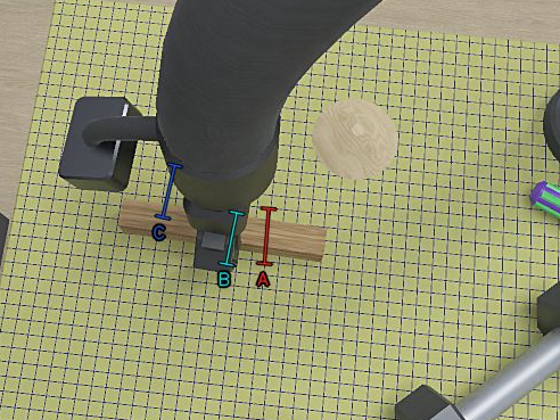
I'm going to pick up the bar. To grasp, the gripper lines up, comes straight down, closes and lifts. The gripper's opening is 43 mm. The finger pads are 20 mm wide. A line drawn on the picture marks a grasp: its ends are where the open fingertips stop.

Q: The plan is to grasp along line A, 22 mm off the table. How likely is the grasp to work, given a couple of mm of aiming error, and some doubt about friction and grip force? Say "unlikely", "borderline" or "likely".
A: likely
